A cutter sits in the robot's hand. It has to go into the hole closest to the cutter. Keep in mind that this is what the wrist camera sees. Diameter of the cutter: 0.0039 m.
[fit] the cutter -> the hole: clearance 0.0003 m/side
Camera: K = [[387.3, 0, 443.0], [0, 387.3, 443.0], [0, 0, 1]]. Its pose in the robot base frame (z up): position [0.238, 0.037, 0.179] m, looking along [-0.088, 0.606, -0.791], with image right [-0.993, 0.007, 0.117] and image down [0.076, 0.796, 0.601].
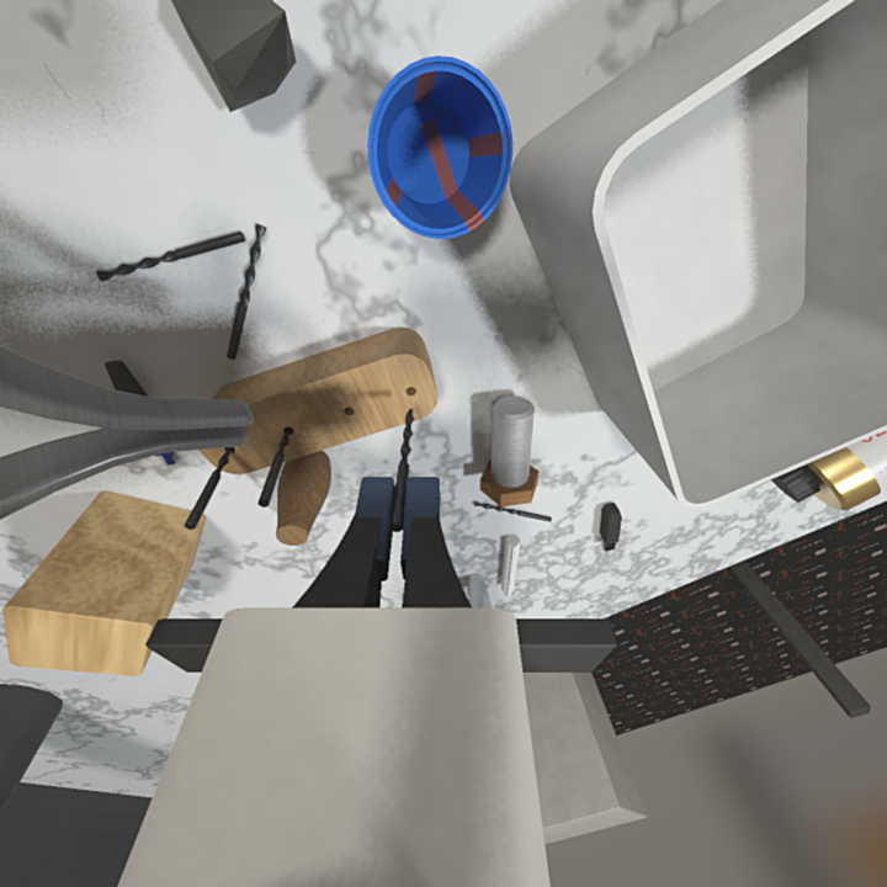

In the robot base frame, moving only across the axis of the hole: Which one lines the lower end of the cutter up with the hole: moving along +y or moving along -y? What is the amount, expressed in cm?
-y, 0.1 cm

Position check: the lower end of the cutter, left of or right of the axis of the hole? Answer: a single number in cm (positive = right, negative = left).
-0.1

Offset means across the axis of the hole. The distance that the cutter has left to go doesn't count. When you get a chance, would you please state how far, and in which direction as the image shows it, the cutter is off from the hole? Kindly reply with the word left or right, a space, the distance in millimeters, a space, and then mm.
left 1 mm

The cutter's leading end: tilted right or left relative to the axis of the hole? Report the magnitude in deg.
Right, 7 degrees

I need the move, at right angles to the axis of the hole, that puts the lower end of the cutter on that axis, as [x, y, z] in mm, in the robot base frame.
[-1.0, -0.7, 0.0]

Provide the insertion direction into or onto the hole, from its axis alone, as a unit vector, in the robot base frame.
[0.00, 0.00, -1.00]

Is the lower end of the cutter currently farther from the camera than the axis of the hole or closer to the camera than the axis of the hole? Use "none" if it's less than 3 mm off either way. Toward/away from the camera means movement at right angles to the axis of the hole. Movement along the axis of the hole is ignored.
none
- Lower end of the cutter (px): [410, 412]
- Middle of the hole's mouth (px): [411, 391]
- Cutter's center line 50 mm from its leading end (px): [399, 501]
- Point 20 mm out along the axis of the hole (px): [413, 416]
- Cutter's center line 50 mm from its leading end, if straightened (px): [419, 500]
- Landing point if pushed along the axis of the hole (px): [409, 392]
